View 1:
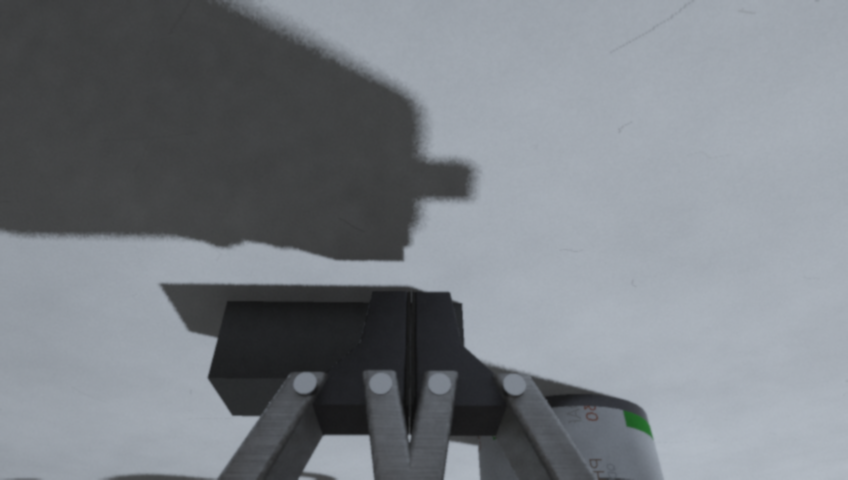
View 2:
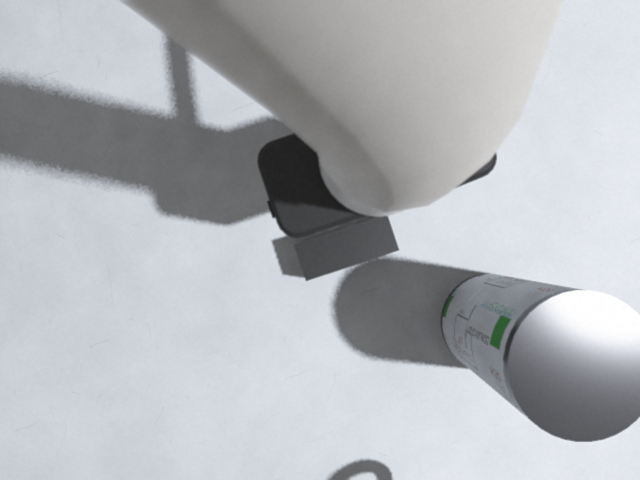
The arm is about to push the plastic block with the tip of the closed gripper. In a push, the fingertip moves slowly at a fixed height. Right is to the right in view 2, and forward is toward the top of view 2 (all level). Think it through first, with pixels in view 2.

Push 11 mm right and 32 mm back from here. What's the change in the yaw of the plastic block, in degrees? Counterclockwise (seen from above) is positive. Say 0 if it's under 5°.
Center of mass: (345, 247)
Path: (355, 190) to (370, 234)
Looking along the push, its line passes 19 mm left of the center of mass.
Pushing on the left turns it clockwise.
Answer: -26
